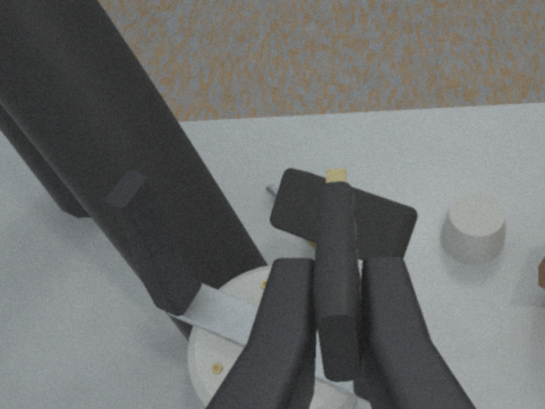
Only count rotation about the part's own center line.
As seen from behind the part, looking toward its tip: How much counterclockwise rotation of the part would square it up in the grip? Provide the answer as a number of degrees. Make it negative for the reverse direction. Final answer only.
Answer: -4
